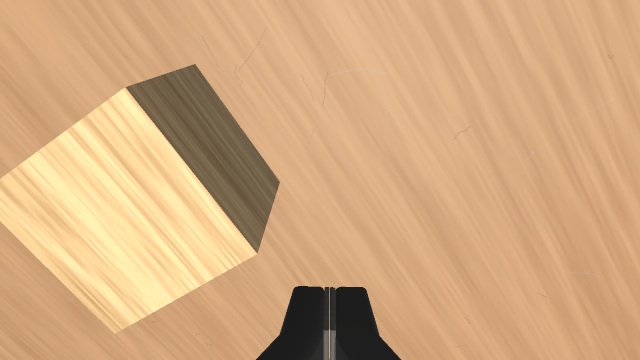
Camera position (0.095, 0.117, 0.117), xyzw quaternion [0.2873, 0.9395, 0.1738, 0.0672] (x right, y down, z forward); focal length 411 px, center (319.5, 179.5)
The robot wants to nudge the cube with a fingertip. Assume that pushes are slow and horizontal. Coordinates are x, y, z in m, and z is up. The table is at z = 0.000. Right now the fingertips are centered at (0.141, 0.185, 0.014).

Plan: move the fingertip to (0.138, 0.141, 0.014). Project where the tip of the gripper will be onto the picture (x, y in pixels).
(248, 189)

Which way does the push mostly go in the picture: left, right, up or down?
up

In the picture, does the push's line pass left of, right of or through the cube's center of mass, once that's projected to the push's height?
Right of it

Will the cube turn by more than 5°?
Yes
